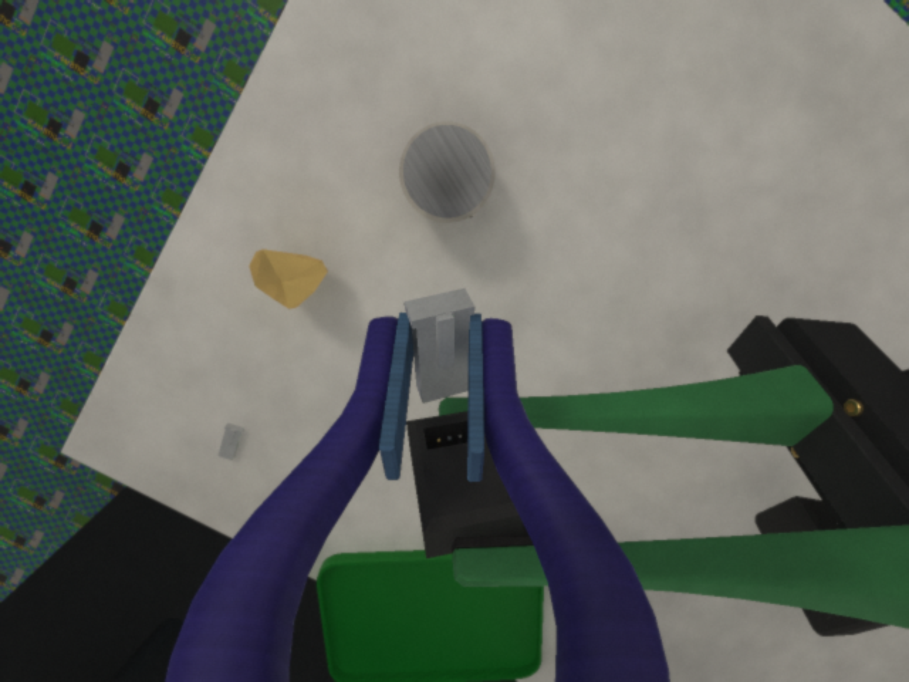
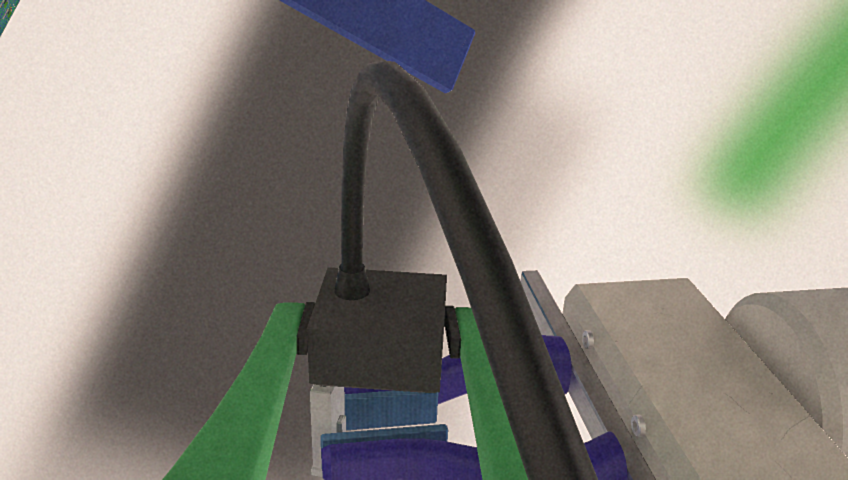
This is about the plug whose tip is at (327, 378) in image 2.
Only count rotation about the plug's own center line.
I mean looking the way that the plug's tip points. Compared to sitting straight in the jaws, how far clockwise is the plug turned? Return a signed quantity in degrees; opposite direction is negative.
-20
